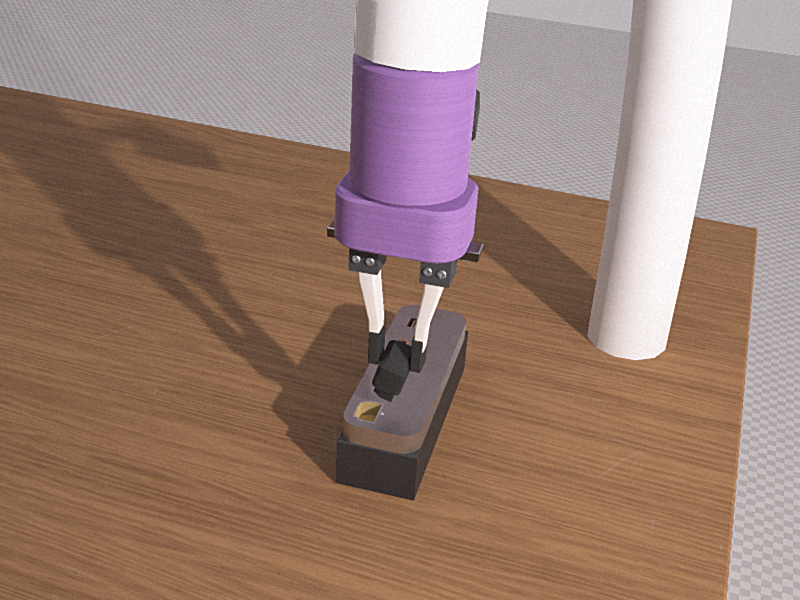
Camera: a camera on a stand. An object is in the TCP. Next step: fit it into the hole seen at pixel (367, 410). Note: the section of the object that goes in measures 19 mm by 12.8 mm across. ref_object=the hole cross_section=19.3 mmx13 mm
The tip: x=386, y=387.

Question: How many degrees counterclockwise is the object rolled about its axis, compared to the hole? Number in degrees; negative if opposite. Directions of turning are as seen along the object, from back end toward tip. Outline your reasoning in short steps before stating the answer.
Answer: Across its tip, its midline runs from x=376, y=383 to x=395, y=391
Matched to the hole, that would run from x=376, y=383 to x=395, y=391
So it's rolled about 0°
Answer: 0

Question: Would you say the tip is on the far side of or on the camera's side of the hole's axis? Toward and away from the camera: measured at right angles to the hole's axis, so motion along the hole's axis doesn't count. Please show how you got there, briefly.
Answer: Tip at x=386, y=387, hole at x=367, y=410
Gap along the axis ≈ 16.5 mm
Pushed straight in, it lands at x=384, y=408
Its miss has a component of 3.2 px away from the camera
Scale that way ≈ 0.98 px/mm
Offset = 3.2 / 0.98 = 3.3 mm
Answer: far side

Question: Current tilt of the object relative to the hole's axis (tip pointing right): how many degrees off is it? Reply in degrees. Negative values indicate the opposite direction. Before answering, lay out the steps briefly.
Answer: Tip at x=386, y=387
30 mm back along its center line: x=398, y=357
If it were straight, that would be at x=388, y=346
The difference has a component of 10.5 px right
At about 1.69 px/mm, that's 10.5 / 1.69 = 6.2 mm
Its back end leans asin(6.2 / 30) = 12° that way, so its tip points left
Answer: -12

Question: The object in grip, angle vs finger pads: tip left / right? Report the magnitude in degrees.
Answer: left, 16°

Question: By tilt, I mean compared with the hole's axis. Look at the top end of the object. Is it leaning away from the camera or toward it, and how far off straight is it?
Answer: Toward the camera, 18 degrees

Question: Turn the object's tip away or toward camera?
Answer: toward
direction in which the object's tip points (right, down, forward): [-0.25, 0.64, 0.73]
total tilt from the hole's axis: 21°
